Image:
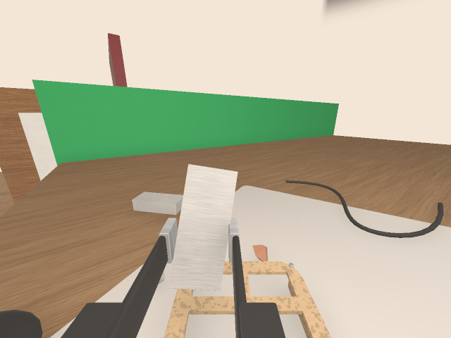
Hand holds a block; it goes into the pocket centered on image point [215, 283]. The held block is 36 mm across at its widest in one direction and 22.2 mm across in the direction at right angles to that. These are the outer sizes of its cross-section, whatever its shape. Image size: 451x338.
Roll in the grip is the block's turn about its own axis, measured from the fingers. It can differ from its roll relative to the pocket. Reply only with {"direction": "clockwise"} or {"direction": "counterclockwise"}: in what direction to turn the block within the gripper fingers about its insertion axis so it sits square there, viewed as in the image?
{"direction": "clockwise"}
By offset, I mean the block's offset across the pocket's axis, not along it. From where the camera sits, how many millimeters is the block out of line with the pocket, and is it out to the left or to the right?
15.8 mm, to the left
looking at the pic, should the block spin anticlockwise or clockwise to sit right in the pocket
clockwise
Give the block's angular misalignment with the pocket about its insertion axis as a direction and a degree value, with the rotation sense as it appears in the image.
anticlockwise 7 deg
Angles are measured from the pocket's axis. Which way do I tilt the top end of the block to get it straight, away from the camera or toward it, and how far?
Toward the camera, 18 degrees
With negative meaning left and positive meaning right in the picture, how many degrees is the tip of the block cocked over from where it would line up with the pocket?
-11°
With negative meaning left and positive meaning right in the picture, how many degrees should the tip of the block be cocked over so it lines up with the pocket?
11°
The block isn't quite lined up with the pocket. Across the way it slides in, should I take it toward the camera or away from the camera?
away
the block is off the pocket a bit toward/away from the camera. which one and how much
toward, 11.9 mm
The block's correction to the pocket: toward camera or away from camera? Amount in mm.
Away from camera, 11.9 mm.
